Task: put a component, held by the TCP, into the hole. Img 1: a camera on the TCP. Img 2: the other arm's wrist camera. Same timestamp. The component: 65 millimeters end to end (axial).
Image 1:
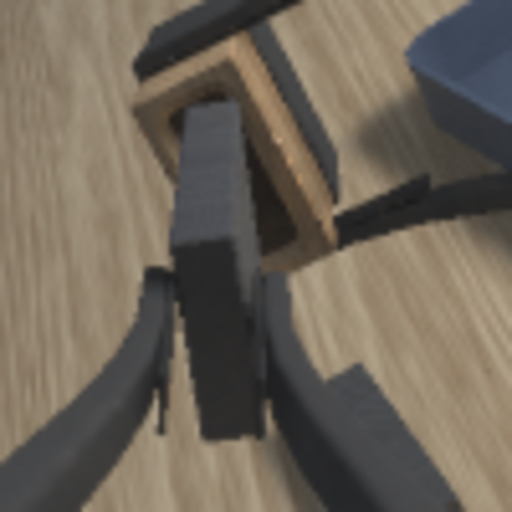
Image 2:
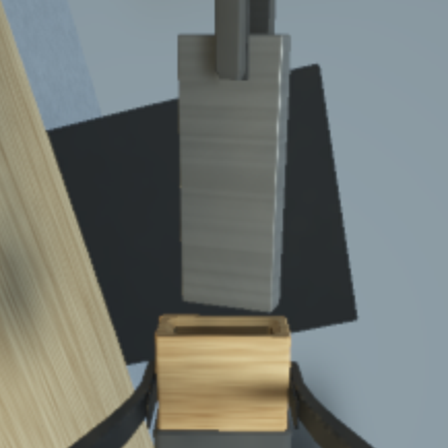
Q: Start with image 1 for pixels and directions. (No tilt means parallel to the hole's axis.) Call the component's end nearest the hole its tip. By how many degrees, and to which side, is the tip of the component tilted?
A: 2° to the left
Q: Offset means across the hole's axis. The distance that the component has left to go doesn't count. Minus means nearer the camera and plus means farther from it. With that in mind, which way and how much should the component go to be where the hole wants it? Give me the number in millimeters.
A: +1 mm
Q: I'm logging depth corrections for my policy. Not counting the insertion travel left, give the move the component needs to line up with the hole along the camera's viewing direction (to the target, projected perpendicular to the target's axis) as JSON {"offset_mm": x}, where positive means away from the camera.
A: {"offset_mm": 1}
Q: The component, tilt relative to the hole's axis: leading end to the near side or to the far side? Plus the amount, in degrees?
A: 1 degree to the far side
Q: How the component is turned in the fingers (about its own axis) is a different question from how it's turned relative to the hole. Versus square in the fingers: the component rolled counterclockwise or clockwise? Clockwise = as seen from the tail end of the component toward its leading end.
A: Counterclockwise
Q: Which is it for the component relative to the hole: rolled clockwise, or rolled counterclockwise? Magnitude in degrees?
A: 19 degrees clockwise
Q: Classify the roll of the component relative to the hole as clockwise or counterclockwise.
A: Clockwise
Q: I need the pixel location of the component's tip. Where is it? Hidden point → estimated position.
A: (223, 184)
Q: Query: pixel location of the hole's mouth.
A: (234, 181)
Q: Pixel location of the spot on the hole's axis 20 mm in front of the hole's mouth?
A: (229, 222)
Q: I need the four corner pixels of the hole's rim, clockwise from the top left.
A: (164, 118), (220, 89), (302, 241), (247, 268)
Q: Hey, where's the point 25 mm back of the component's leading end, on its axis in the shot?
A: (221, 234)
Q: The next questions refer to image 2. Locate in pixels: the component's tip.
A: (230, 302)
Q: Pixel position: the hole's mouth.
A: (223, 325)
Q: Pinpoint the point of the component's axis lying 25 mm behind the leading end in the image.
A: (231, 209)
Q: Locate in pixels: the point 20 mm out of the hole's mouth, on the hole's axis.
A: (223, 252)
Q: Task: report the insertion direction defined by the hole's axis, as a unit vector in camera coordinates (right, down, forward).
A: [-0.01, 0.92, 0.39]
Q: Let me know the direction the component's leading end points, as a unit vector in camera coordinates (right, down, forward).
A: [-0.01, 0.91, 0.42]
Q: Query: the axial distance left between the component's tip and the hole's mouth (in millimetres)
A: 6
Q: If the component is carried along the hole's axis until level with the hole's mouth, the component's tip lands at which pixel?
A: (230, 325)
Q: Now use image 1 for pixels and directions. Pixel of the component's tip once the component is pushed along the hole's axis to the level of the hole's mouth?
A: (225, 172)
